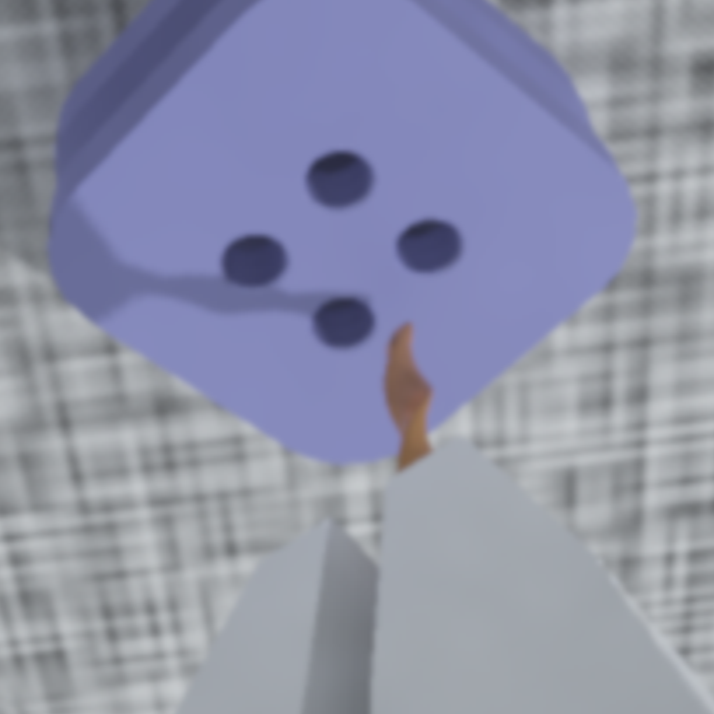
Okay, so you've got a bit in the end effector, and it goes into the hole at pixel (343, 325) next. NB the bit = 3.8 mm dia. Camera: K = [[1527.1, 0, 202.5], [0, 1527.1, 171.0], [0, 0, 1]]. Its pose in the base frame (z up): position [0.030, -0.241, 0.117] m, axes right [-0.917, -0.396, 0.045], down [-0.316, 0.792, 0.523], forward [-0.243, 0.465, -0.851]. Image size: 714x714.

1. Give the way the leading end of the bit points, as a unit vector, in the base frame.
[-0.04, -0.02, -1.00]
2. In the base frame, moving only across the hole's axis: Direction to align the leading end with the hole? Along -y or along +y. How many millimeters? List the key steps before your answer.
Move right ≈ -4.2 mm, along [-0.80, -0.60, 0.00]
Move farther from the camera ≈ -0.4 mm, along [-0.60, 0.80, 0.00]
y: -4.2 × -0.6 + -0.4 × 0.8 = 2.2 mm
=> +y, 2.2 mm
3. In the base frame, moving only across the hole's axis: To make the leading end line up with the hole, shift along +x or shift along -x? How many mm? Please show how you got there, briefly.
Move right ≈ -4.2 mm, along [-0.80, -0.60, 0.00]
Move farther from the camera ≈ -0.4 mm, along [-0.60, 0.80, 0.00]
x: -4.2 × -0.8 + -0.4 × -0.6 = 3.6 mm
=> +x, 3.6 mm
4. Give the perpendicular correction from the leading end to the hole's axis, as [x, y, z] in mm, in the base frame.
[3.5, 2.2, 0.0]
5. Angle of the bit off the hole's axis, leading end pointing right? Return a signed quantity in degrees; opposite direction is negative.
3
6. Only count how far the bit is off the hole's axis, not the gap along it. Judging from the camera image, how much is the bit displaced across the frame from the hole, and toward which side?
4.2 mm toward the right
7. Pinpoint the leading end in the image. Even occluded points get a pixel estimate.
(399, 340)
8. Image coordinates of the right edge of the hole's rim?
(374, 318)
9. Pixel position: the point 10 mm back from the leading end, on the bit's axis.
(414, 424)
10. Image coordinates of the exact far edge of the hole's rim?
(348, 349)
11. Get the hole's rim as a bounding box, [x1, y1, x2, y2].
[311, 299, 374, 350]
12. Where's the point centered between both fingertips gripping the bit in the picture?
(439, 587)
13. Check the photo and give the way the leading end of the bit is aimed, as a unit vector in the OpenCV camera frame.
[0.00, -0.53, 0.85]
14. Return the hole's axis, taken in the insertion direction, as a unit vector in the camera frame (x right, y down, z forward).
[-0.05, -0.52, 0.85]
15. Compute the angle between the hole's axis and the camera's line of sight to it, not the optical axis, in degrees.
38°
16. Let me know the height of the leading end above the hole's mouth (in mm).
2.9 mm
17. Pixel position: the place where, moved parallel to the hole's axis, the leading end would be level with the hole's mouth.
(394, 317)
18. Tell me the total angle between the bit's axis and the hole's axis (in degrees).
3°
